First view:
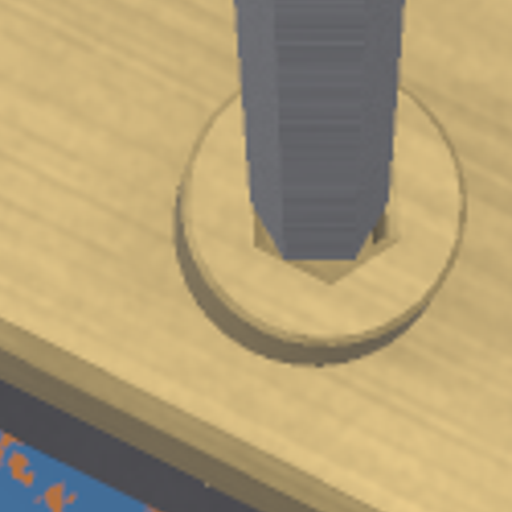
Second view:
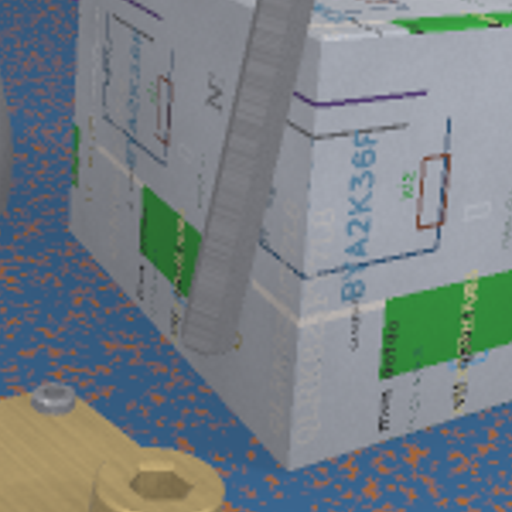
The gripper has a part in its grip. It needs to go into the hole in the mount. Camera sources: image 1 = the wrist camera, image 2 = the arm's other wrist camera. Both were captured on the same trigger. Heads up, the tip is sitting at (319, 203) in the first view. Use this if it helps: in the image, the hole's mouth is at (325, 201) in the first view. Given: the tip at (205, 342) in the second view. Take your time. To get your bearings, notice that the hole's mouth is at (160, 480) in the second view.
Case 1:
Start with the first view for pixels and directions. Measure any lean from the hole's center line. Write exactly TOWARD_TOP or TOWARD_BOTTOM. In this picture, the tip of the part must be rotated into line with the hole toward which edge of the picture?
TOWARD_TOP

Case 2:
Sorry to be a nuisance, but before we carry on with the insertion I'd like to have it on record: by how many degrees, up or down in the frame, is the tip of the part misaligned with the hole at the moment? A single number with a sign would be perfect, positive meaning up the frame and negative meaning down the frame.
-2.4°

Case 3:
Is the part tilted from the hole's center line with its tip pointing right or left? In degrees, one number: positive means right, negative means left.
4.9

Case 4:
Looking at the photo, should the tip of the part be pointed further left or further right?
It should be pointed further left.

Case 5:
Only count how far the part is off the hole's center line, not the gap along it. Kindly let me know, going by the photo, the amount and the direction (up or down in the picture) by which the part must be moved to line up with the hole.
Up, 3 mm

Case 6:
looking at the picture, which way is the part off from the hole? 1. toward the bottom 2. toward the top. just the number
1
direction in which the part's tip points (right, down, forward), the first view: [0.00, 0.19, 0.98]
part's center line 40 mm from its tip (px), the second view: (284, 3)
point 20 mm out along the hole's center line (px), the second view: (188, 308)
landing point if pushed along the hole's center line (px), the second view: (184, 473)
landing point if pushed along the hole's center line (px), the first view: (293, 256)
